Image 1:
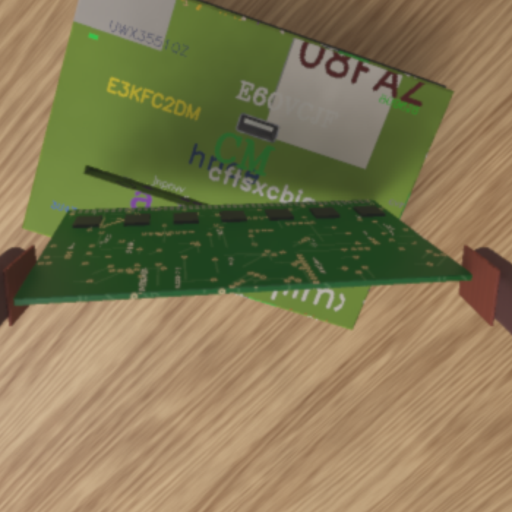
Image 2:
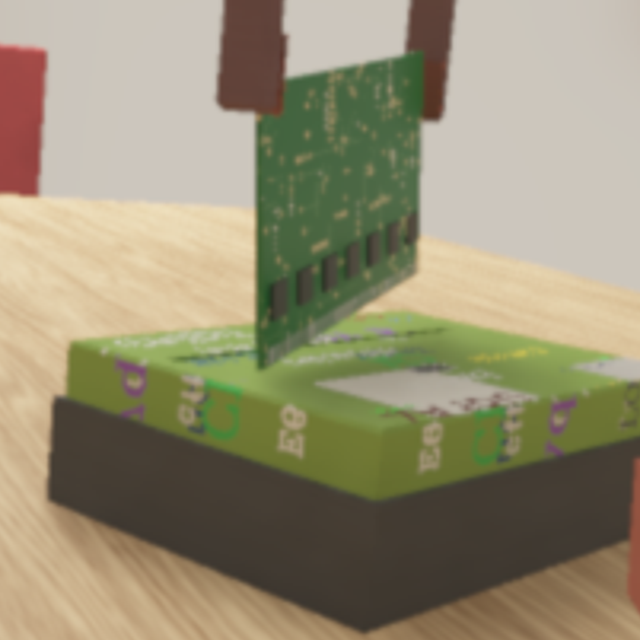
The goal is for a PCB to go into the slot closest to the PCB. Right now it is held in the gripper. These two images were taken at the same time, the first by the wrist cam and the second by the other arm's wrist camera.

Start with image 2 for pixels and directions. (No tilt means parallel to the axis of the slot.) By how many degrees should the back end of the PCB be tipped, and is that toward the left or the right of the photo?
5°, toward the right.
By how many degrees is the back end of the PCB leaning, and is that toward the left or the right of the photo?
5°, toward the left.
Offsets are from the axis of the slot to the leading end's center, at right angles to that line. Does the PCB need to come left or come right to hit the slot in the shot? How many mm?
Left, 4.8 mm
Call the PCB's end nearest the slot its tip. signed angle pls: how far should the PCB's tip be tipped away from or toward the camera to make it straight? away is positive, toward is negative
-6°
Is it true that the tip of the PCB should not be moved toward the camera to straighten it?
No
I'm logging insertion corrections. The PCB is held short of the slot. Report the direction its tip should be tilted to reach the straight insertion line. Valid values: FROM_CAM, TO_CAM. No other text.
TO_CAM
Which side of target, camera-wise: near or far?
Near.
